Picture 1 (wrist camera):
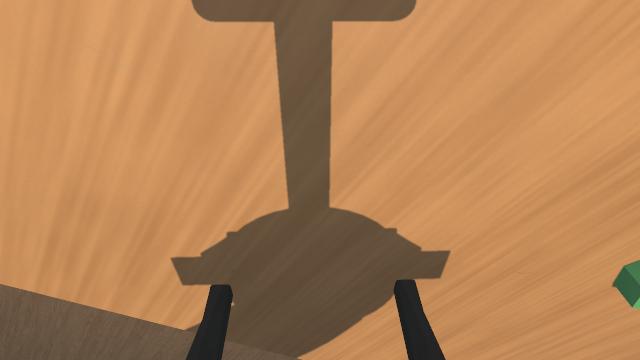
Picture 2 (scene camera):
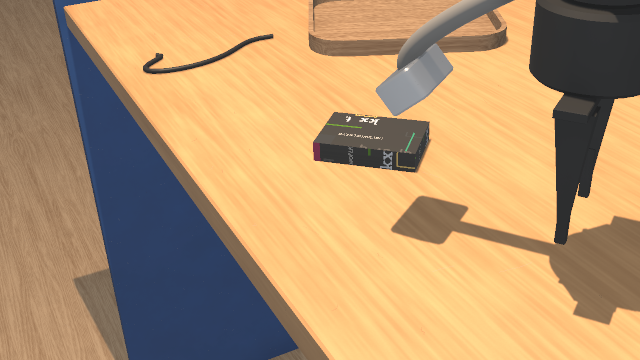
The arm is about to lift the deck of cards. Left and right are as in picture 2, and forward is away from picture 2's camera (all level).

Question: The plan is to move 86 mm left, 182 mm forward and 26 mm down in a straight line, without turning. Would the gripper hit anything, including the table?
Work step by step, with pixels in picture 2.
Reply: Path of the gripper's tip: (572, 217) to (412, 133)
Height above the table: 29 mm to 3 mm
After 166 mm, a finger hits the deck of cards at (415, 152).
Answer: Yes
